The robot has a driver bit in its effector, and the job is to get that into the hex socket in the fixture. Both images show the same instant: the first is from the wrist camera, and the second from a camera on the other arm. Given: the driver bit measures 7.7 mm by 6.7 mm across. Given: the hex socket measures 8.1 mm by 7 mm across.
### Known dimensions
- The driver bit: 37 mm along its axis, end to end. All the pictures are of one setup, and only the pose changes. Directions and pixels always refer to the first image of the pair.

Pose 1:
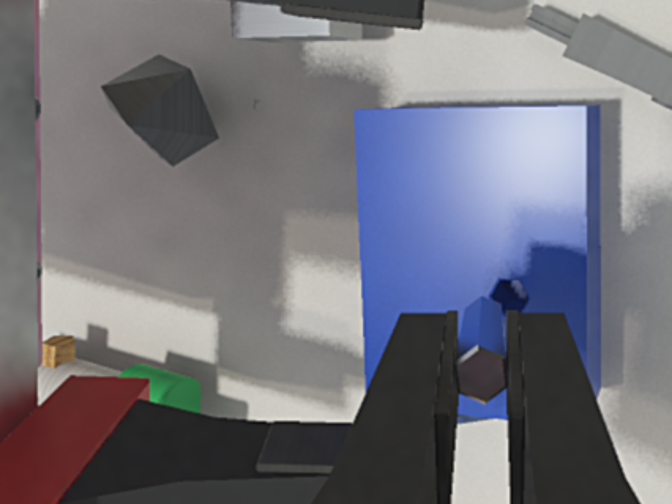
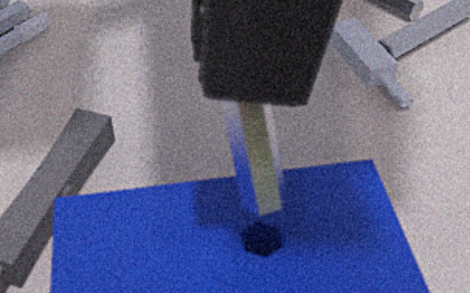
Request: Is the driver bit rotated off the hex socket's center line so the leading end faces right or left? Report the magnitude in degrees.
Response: 17° left
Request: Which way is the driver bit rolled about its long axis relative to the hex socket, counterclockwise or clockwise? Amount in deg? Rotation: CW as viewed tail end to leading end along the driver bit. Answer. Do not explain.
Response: 23° clockwise
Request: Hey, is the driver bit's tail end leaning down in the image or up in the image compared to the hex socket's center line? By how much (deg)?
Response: 8° up
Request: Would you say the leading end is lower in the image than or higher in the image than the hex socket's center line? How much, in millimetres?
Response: 0.0 mm

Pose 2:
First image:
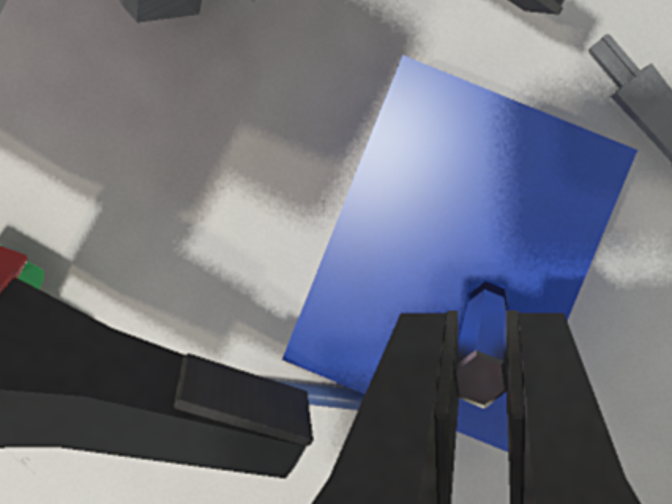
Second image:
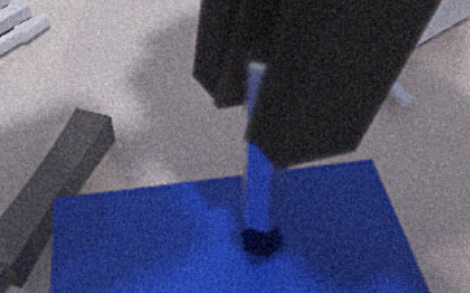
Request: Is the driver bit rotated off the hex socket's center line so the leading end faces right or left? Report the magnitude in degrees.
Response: 0°
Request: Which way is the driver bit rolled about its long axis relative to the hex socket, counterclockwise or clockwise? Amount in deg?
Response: 0°
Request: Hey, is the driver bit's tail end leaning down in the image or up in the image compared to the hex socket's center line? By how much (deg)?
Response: 0°
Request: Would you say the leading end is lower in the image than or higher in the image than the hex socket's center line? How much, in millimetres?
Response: 0.0 mm
